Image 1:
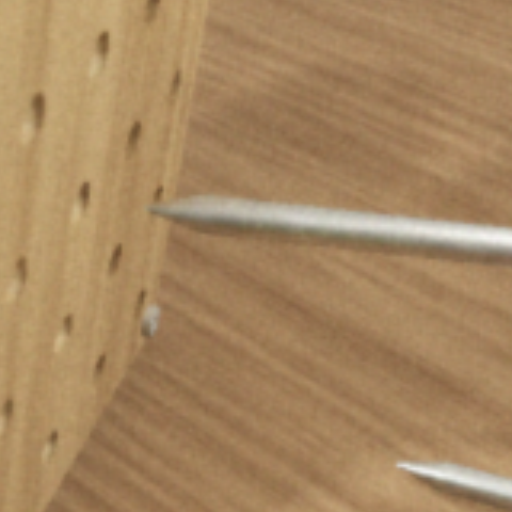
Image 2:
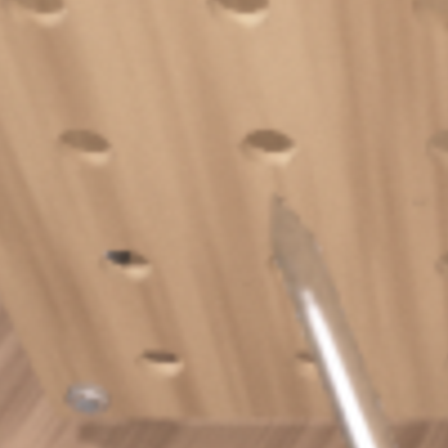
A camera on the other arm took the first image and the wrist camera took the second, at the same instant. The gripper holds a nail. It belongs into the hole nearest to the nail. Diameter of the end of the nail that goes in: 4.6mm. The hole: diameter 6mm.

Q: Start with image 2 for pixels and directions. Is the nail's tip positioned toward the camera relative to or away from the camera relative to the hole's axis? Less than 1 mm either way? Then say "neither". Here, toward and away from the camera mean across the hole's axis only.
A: toward
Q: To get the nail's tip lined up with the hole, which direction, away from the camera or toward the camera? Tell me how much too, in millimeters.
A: away, 1.5 mm
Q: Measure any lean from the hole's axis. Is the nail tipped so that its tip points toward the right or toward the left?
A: Its tip points toward the left.
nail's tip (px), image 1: (143,207)
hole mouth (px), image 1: (80,205)
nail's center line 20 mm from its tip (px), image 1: (315,226)
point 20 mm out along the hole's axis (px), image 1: (245,252)
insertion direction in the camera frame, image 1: [-0.90, -0.26, 0.35]
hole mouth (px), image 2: (269,149)
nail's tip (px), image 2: (275,195)
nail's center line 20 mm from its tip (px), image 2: (333,347)
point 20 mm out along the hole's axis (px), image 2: (253,303)
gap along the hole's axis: 7.3 mm
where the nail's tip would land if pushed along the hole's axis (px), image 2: (280,141)
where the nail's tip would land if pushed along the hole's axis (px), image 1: (85,191)
